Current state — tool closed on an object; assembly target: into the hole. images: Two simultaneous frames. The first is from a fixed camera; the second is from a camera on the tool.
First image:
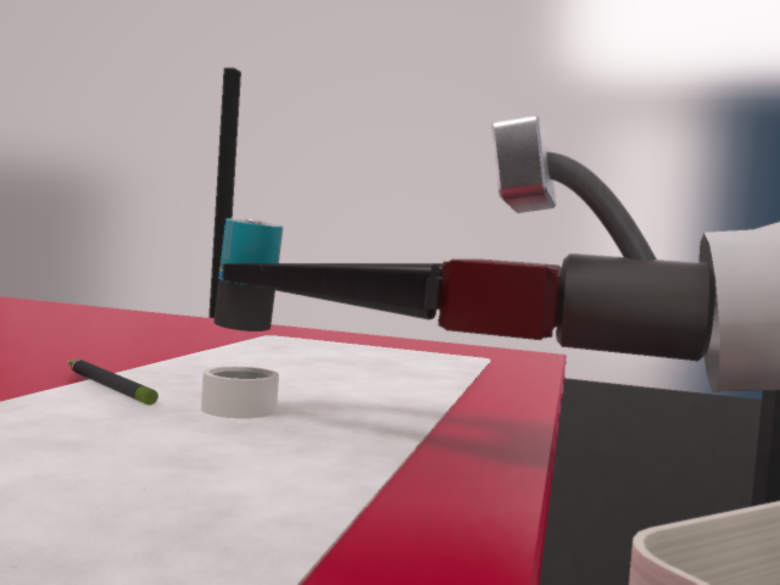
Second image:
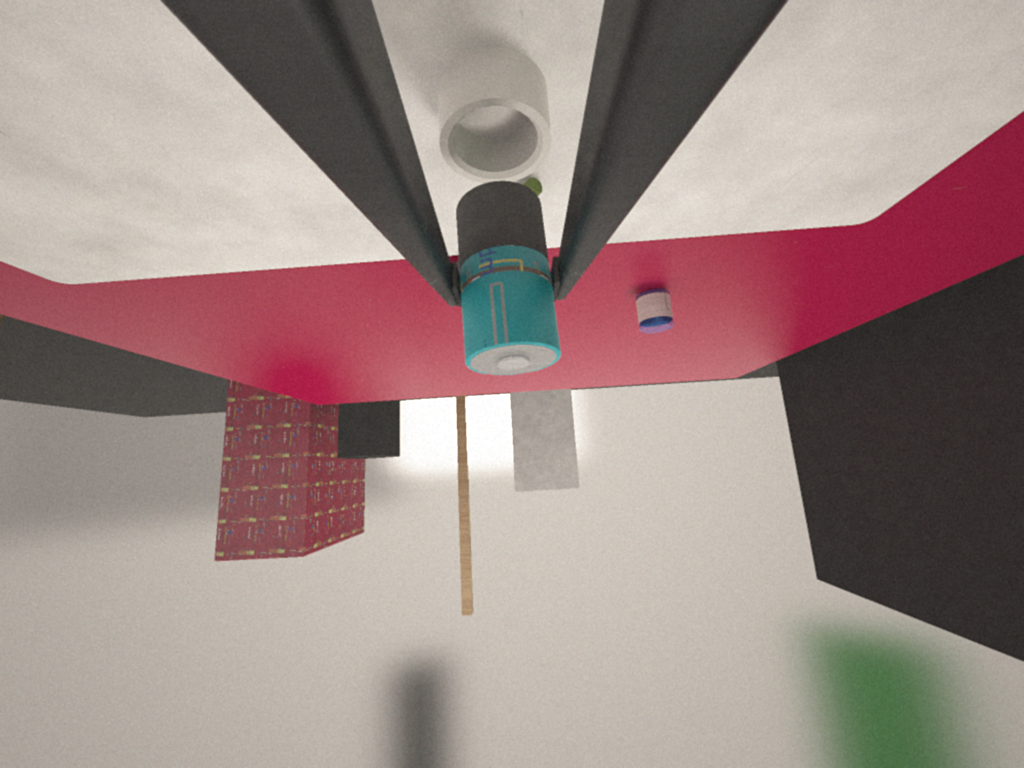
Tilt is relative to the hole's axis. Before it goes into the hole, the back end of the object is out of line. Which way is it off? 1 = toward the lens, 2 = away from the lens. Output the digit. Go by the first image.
1
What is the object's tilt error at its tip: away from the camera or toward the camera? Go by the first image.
The tip is off by 4° away from the camera.
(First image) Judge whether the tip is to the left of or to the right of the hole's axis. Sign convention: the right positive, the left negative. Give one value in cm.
-0.12
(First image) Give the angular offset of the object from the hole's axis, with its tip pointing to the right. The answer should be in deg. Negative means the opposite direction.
-3
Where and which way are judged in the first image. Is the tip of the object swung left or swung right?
It's swung left.
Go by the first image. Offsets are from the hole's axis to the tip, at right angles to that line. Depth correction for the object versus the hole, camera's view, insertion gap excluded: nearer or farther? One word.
nearer
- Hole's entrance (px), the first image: [241, 372]
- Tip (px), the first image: [242, 325]
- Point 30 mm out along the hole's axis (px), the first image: [244, 322]
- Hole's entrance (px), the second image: [495, 146]
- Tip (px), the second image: [498, 212]
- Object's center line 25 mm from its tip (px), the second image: [504, 269]
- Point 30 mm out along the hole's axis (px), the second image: [499, 215]
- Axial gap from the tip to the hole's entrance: 2.77 cm
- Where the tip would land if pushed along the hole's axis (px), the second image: [495, 149]
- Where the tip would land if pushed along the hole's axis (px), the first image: [239, 372]
